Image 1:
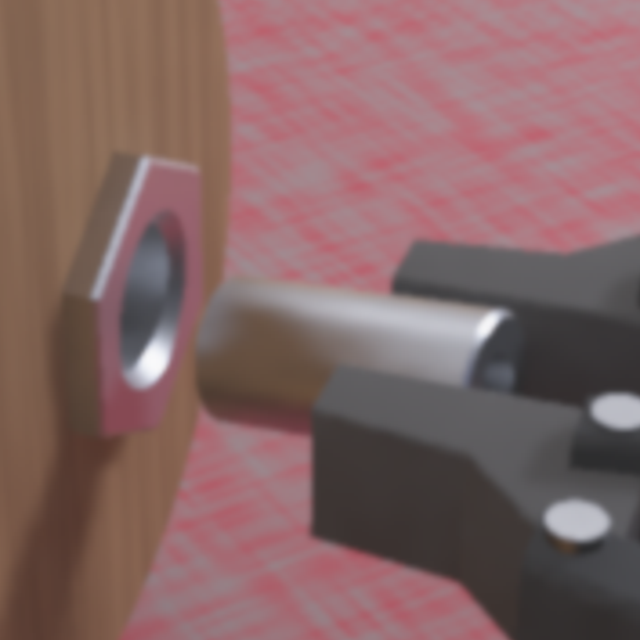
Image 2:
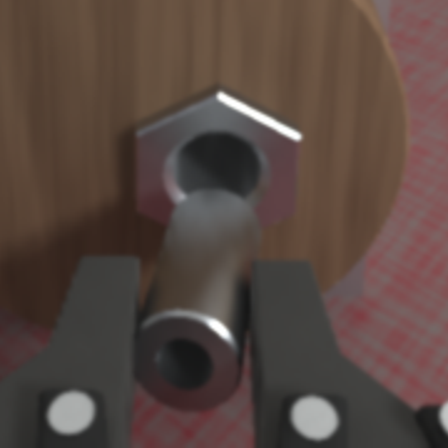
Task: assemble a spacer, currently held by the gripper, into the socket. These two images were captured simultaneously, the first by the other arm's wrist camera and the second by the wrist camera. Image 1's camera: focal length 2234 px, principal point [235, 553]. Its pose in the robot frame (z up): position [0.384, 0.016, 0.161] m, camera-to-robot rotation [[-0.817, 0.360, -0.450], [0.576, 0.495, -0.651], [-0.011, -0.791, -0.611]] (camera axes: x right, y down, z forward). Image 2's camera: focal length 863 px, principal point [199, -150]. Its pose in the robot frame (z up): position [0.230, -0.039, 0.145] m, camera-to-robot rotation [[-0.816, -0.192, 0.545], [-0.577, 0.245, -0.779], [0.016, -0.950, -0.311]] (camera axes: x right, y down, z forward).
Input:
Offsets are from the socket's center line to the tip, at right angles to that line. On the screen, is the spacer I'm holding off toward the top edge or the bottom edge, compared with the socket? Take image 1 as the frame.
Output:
bottom

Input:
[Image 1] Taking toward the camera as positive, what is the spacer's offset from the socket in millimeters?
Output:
-1.8 mm

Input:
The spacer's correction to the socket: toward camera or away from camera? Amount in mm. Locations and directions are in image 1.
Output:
Toward camera, 1.8 mm.

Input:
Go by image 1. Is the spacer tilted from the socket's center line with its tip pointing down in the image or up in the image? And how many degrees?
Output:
2 deg down

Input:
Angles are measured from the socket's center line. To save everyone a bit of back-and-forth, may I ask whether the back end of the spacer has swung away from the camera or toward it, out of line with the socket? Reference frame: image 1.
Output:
Toward
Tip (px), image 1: [232, 348]
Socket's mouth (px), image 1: [153, 299]
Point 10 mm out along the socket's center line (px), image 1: [258, 318]
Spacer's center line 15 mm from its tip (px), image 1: [382, 372]
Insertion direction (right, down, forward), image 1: [-0.94, -0.20, 0.28]
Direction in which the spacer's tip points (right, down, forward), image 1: [-0.87, -0.18, 0.47]
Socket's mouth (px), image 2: [217, 176]
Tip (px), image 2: [215, 231]
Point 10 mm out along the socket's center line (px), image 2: [217, 223]
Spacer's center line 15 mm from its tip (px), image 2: [199, 301]
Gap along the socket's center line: 7.7 mm
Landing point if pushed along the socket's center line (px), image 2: [215, 195]
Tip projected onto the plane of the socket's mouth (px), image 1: [154, 334]

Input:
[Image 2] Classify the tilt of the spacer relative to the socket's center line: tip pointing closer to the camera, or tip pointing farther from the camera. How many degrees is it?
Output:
8 deg farther
